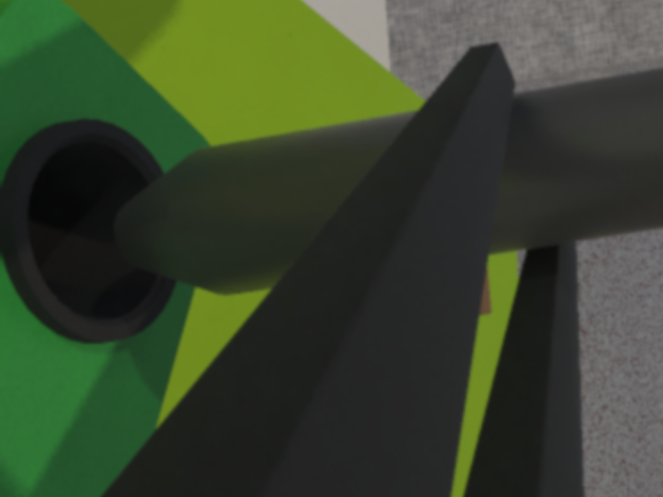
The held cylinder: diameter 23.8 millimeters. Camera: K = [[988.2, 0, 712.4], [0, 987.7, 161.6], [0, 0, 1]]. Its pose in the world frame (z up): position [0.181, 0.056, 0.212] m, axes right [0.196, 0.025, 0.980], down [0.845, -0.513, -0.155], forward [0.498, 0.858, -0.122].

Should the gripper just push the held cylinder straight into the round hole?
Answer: Yes. It's lined up and straight, so guide it straight in.

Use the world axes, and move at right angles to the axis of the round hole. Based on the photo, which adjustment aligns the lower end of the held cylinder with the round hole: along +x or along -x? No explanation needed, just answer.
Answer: -x

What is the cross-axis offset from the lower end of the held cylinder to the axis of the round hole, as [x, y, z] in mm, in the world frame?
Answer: [-0.7, 2.2, 0.0]

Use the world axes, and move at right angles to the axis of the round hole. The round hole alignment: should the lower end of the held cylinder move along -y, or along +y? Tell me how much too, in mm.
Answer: 2 mm +y

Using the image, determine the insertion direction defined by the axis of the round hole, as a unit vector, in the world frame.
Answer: [0.00, 0.00, -1.00]

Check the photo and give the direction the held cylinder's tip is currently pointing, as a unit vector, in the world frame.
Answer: [0.00, 0.00, -1.00]
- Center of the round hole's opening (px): (106, 229)
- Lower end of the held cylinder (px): (138, 234)
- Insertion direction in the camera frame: [-0.98, 0.16, 0.12]
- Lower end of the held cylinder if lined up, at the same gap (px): (143, 223)
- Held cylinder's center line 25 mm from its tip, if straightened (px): (283, 210)
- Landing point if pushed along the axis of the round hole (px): (101, 240)
